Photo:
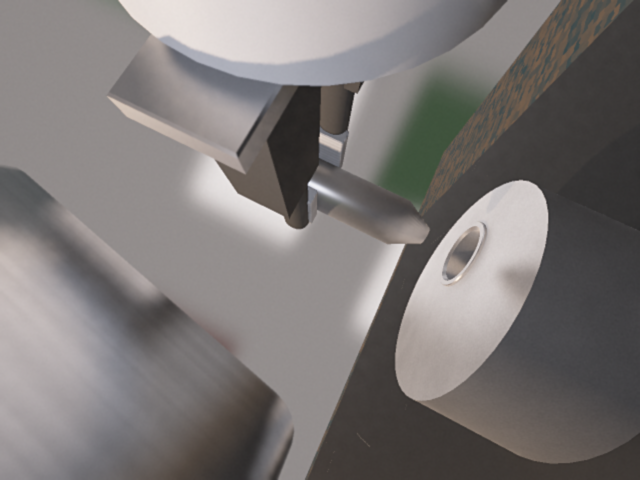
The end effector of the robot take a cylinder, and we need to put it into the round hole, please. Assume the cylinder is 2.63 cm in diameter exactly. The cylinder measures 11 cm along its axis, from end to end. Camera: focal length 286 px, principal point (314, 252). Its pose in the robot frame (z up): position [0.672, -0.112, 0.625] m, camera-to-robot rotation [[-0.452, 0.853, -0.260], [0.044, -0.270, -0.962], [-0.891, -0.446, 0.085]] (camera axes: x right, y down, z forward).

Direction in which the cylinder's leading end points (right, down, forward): [0.89, 0.45, -0.09]
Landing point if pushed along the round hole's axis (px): (461, 252)
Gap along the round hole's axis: 21 mm
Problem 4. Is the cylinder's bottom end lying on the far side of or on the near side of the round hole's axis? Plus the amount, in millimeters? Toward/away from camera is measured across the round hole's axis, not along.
Near side, 2 mm
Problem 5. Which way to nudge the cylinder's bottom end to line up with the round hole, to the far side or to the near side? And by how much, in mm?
Far side, 2 mm
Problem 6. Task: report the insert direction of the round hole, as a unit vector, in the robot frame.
[0.00, 0.00, -1.00]
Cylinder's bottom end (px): (424, 235)
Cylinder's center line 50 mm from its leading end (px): (342, 195)
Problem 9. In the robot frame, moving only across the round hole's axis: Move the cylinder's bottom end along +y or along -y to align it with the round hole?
-y
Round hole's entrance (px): (459, 253)
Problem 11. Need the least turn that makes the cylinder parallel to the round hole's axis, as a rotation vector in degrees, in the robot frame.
[0, 0, 0]
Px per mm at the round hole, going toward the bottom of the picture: 1.9
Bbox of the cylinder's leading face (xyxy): [420, 227, 429, 243]
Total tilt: 0°
